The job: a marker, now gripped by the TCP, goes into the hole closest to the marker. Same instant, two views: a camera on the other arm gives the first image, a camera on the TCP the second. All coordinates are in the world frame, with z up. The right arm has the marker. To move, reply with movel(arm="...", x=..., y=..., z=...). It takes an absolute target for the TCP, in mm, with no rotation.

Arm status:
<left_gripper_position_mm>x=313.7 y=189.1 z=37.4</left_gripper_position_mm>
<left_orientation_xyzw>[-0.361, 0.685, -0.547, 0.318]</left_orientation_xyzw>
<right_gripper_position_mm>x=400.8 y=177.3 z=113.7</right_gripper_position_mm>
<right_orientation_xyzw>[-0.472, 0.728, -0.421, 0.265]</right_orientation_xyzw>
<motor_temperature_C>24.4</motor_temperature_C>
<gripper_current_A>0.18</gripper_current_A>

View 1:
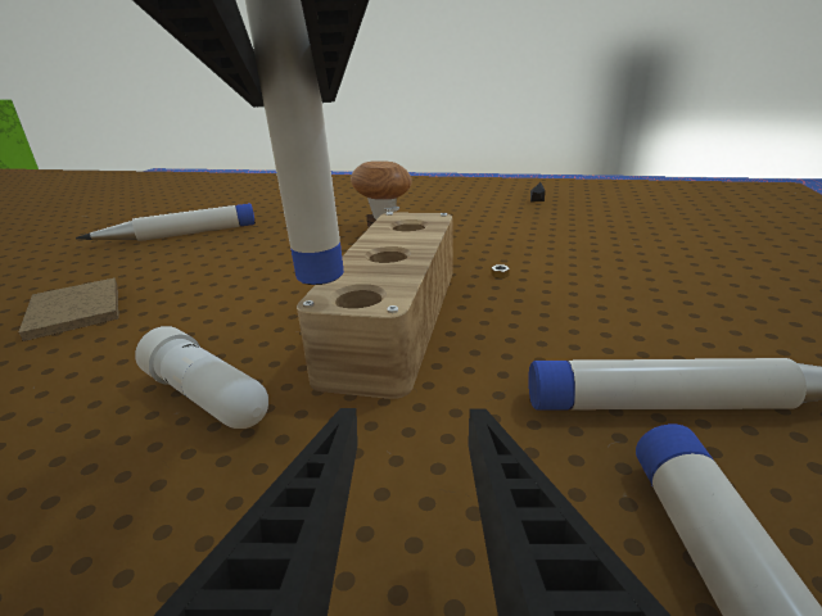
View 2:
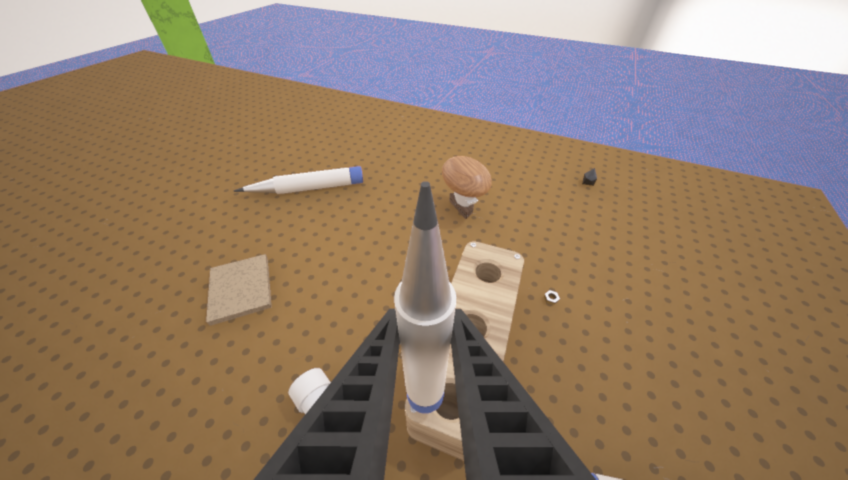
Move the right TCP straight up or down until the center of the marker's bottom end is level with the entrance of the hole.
movel(arm="right", x=400.8, y=177.3, z=103.1)
